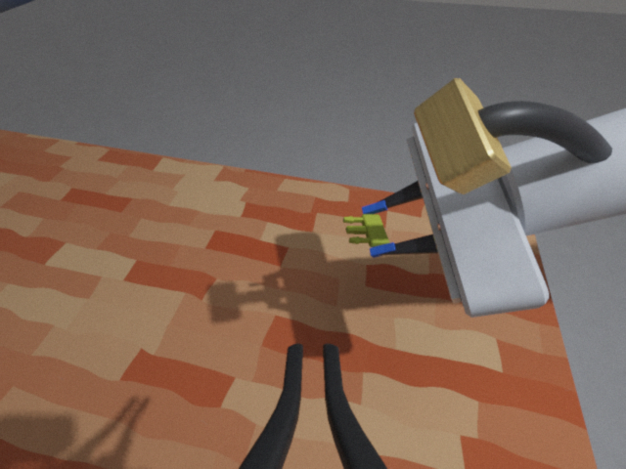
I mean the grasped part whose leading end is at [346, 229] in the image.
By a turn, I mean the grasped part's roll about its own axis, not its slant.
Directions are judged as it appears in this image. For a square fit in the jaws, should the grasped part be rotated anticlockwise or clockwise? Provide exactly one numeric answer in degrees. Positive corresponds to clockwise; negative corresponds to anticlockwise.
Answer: +15
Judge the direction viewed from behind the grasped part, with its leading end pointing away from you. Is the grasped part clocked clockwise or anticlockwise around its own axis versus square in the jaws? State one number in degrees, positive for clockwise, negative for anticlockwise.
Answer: +15
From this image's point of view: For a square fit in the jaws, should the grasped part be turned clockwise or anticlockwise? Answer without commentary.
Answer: clockwise
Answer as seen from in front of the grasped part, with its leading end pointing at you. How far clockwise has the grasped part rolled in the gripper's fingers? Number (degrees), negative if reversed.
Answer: -15
